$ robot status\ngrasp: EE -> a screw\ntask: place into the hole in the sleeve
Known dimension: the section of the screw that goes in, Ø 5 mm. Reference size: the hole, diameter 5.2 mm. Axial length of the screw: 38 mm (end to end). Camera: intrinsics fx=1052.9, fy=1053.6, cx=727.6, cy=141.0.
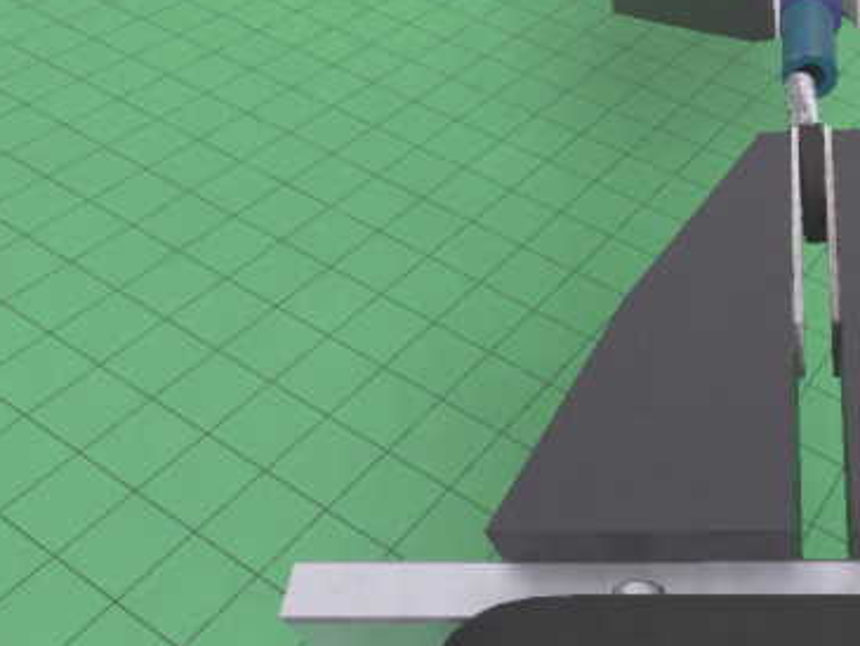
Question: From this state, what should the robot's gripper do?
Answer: Swing the screw's rear end 2.9 deg left and 7.1 deg farther from the camera, pivoting on its tip. Shift the screw 1.8 mm right. Then slide it straight in.
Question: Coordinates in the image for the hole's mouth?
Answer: [809, 77]
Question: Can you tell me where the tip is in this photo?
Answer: [799, 85]
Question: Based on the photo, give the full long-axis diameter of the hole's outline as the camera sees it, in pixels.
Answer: 31
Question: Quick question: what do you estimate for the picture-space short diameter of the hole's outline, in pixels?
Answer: 27
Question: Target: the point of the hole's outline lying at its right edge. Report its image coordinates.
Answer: [825, 76]
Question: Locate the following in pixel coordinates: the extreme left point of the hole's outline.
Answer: [794, 77]
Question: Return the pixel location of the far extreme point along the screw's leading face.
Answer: [799, 99]
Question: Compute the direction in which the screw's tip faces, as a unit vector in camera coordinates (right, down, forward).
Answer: [0.00, -0.46, 0.89]
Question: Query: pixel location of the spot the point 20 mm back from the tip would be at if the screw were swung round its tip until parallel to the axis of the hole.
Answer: [800, 156]
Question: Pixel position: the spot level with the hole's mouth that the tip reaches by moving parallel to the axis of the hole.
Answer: [799, 77]
